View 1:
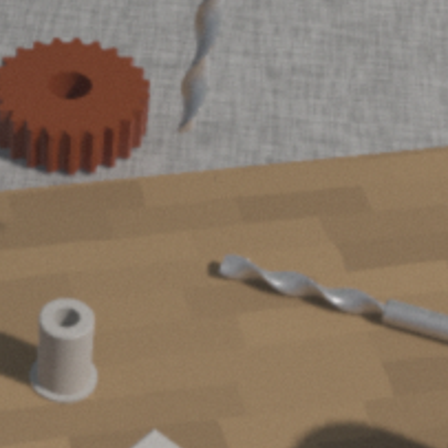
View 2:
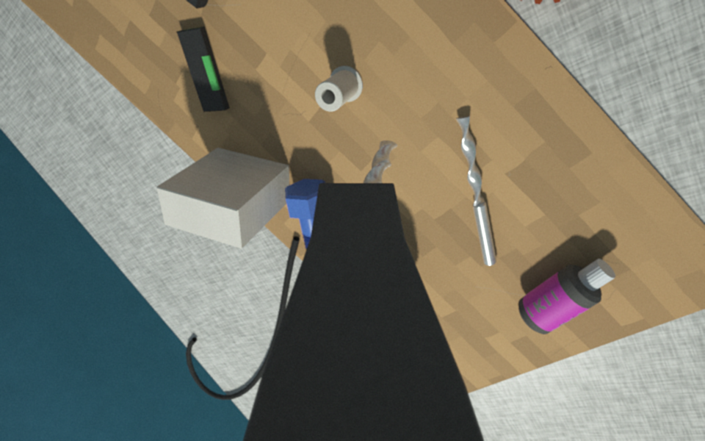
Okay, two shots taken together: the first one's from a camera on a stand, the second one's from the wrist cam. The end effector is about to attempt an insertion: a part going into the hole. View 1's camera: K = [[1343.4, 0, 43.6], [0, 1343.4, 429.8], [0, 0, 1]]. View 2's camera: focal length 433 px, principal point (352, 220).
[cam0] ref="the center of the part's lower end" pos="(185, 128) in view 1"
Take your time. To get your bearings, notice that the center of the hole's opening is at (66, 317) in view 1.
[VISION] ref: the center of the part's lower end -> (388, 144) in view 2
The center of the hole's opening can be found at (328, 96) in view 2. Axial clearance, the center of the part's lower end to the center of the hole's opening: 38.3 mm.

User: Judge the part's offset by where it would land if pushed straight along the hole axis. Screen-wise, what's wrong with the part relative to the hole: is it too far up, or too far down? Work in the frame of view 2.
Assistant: It's too far down on the screen.
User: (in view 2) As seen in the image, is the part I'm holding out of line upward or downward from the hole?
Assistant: downward
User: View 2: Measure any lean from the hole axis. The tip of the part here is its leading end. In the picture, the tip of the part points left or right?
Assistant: left
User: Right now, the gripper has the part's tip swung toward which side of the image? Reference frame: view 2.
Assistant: Left
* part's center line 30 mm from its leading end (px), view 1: (208, 18)
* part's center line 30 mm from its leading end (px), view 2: (376, 178)
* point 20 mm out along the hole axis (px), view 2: (310, 109)
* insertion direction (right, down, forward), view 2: [0.35, -0.51, 0.78]
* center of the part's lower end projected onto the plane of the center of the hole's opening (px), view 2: (412, 113)
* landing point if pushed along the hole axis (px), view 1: (171, 239)
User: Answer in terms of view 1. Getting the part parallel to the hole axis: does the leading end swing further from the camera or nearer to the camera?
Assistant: further
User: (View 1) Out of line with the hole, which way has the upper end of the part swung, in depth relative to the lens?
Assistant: Away from the lens
